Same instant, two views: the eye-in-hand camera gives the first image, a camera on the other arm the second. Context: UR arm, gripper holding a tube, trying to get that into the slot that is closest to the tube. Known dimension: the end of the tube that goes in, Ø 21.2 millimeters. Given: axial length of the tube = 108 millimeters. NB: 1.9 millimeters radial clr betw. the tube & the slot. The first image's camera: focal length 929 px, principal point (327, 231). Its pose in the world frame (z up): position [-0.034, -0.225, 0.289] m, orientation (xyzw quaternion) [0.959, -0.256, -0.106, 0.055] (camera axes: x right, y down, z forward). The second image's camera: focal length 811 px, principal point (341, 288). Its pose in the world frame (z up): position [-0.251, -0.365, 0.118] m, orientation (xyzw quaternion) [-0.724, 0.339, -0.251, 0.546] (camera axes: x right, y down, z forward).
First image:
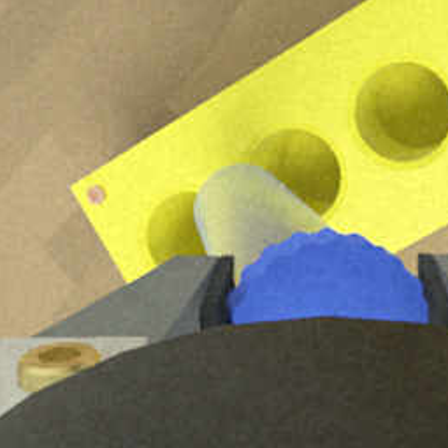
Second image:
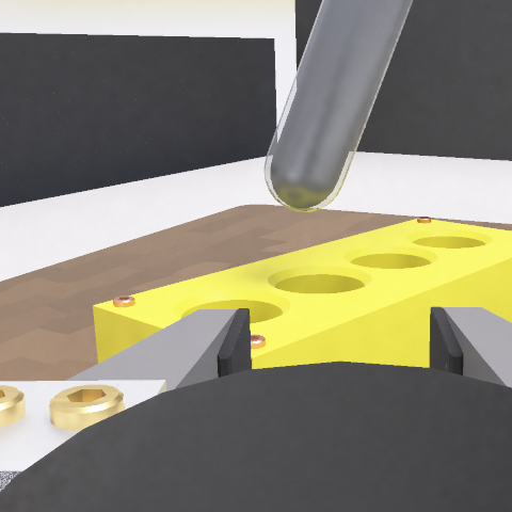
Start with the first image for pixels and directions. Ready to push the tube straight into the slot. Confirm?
No. Swing the tube's rear end 21.9 degrees to the left, pivoting on its leading end. Move the tube 9 mm to the right and 4 mm toward the top of the picture. Then push it straight in.
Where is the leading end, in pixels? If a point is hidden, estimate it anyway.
(236, 203)
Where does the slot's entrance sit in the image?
(292, 178)
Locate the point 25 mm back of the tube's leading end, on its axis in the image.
(249, 222)
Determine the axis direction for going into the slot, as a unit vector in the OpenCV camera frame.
[0.17, -0.16, 0.97]
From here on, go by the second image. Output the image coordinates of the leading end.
(290, 208)
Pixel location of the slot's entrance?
(319, 279)
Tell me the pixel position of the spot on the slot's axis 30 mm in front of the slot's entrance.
(318, 170)
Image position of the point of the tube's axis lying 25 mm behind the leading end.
(324, 117)
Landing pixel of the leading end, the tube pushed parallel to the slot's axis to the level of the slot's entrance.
(292, 285)
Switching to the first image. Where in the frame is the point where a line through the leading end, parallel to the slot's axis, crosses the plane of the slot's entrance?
(258, 192)
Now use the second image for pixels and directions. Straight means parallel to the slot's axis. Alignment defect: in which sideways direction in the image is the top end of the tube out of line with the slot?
Right
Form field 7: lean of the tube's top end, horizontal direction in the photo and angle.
Right, 21.5°
